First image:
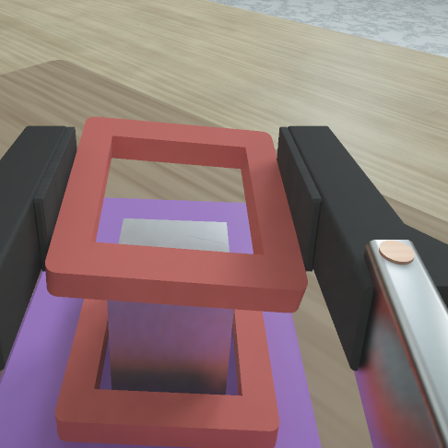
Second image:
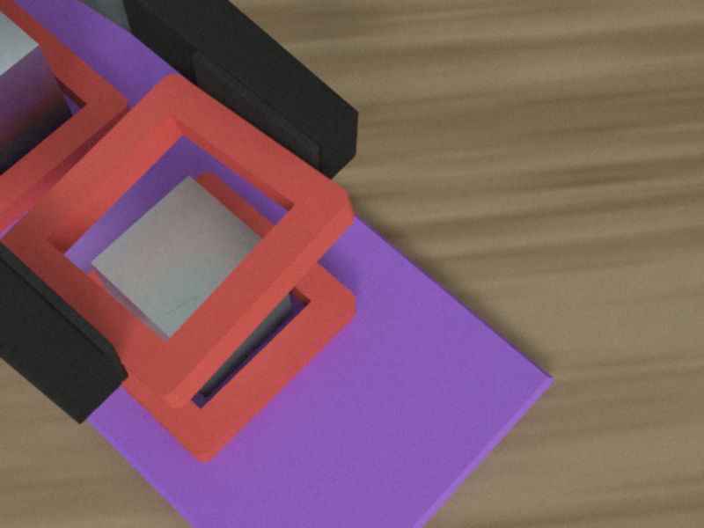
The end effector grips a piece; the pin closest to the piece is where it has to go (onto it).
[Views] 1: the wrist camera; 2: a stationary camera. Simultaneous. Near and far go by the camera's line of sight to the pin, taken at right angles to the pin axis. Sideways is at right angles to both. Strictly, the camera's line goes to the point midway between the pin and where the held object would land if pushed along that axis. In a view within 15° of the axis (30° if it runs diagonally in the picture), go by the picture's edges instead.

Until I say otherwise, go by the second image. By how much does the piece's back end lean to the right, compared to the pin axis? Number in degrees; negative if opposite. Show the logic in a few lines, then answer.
Leading end at (181, 240)
10 mm back along its center line: (162, 213)
If it were straight, that would be at (171, 215)
The difference has a component of 7.8 px to the left
At about 5.87 px/mm, that's 7.8 / 5.87 = 1.3 mm
Its back end leans asin(1.3 / 10) = 7° that way, so its leading end points to the right
So: -7
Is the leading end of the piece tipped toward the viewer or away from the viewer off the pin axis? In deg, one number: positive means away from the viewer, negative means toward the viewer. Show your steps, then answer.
Leading end at (181, 240)
10 mm back along its center line: (162, 213)
If it were straight, that would be at (171, 215)
The difference has a component of 4.7 px away from the viewer
At about 5.11 px/mm, that's 4.7 / 5.11 = 0.9 mm
Its back end leans asin(0.9 / 10) = 5° that way, so its leading end points toward the viewer
So: -5
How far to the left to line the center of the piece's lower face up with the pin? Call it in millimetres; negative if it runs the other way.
+0.4
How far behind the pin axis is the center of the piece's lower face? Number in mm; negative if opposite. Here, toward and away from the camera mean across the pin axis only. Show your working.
The second image: leading end at (181, 240), pin at (185, 259)
The first image: leading end at (175, 211), pin at (173, 256)
Let g be the gap along the axis, d the offset away from the second image's camera, and s the offset to the right in the second image
s ≈ 0.4 mm
In the second image it looks 3.5 mm out along the axis: 0.44 g + 0.9 d = 3.5
In the first image it looks 9.6 mm out along the axis: 0.74 g - 0.61 d + 0.29 s = 9.6
Solving: g = 11.4 mm, d = -1.7 mm
So: -1.7
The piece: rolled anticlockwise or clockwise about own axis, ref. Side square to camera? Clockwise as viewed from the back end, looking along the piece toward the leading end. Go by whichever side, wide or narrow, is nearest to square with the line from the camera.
Anticlockwise
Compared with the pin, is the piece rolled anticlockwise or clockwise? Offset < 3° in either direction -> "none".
none
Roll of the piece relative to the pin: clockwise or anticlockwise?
Anticlockwise
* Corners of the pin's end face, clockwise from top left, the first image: (123, 218), (226, 222), (234, 304), (107, 299)
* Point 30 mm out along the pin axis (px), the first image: (175, 141)
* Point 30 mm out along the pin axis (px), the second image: (156, 183)
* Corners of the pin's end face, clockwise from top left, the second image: (90, 262), (189, 175), (281, 255), (182, 349)
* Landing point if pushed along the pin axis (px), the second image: (190, 266)
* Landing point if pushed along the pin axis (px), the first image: (174, 251)
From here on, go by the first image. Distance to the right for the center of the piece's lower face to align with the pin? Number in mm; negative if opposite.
-0.4
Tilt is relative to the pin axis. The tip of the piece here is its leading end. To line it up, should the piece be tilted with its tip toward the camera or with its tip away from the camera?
Tilt it 8° with its tip toward the camera.
